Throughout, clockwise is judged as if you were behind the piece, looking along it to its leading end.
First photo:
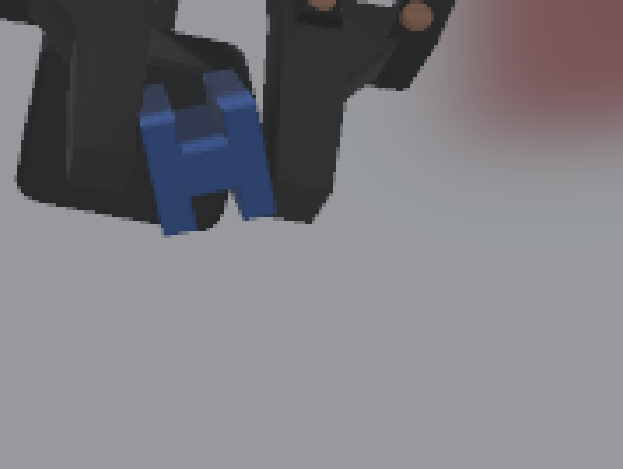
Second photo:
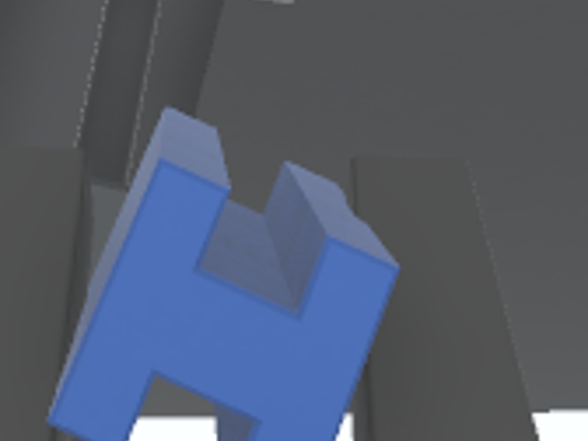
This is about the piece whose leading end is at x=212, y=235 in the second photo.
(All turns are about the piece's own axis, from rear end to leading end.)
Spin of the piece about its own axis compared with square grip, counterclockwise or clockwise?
Clockwise
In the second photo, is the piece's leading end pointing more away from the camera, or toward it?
Away
